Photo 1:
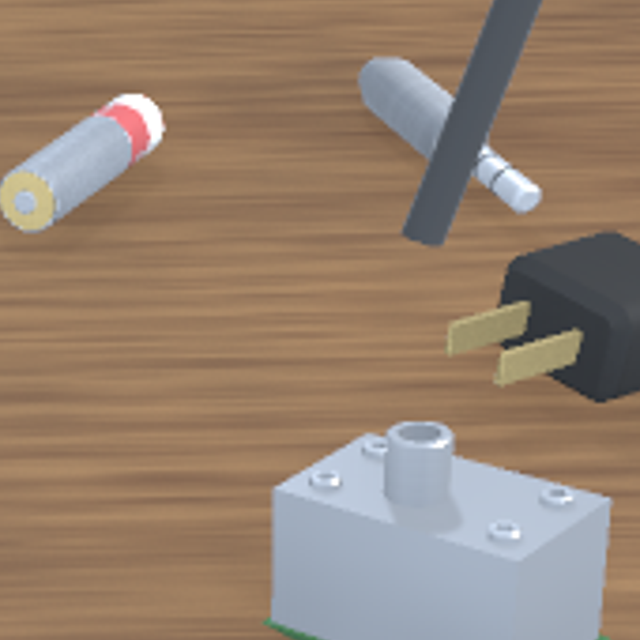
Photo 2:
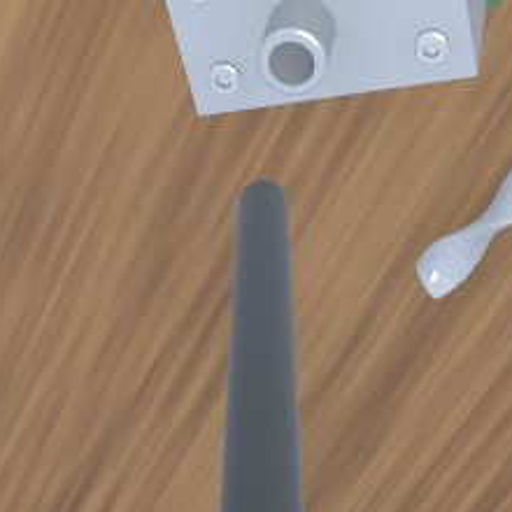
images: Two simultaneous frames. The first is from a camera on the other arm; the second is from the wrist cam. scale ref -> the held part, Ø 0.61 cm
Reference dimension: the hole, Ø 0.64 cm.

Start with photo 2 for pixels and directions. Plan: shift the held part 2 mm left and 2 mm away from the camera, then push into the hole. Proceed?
Not yet. That move goes the wrong way. Swing the held part's tail end 4° left and 19° away from the camera, pivoting on its tip. Shift the held part 2 mm left and 2 mm towards the camera. Then push it straight in.
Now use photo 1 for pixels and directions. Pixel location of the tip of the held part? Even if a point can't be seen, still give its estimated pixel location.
(421, 238)
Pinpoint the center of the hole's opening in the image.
(419, 432)
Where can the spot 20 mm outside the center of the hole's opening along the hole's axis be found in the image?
(425, 307)
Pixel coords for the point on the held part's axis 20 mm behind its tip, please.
(476, 102)
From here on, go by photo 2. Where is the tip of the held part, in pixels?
(263, 205)
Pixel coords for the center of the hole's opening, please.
(291, 63)
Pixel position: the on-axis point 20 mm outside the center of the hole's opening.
(268, 139)
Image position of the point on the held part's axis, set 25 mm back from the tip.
(262, 267)
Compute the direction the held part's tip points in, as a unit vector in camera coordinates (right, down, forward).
[0.00, -0.47, 0.88]
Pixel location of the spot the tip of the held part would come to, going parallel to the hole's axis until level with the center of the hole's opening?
(298, 80)
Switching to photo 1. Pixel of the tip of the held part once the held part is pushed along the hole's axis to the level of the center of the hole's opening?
(412, 439)
